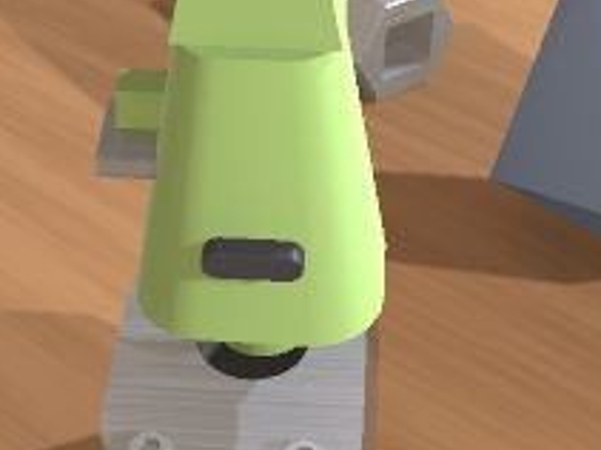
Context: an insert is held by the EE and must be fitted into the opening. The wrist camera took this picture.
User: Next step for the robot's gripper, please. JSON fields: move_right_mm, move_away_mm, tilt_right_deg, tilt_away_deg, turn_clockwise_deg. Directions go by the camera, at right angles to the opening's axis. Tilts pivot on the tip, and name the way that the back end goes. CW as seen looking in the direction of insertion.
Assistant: {"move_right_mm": -1.0, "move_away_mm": 2.0, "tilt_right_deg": 0, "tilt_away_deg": 4, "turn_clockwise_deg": 0}

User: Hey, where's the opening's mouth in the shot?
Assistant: [253, 338]

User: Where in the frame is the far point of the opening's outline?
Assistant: [252, 301]

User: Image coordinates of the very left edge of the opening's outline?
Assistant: [199, 339]

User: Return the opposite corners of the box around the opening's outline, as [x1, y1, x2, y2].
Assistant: [199, 301, 306, 377]

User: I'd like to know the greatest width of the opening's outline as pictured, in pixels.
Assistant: 107

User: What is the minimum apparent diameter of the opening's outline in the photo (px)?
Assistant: 76

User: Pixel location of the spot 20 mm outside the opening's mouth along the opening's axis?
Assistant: [250, 184]

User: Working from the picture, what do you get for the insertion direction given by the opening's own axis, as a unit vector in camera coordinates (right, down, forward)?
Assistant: [0.00, 0.64, 0.77]

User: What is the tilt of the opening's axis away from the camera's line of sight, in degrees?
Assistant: 44

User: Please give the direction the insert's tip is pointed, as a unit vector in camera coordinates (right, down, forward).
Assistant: [0.00, 0.59, 0.81]

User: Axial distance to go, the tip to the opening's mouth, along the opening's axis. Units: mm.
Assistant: 5.0 mm

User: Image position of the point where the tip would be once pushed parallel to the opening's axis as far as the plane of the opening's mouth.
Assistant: [263, 352]
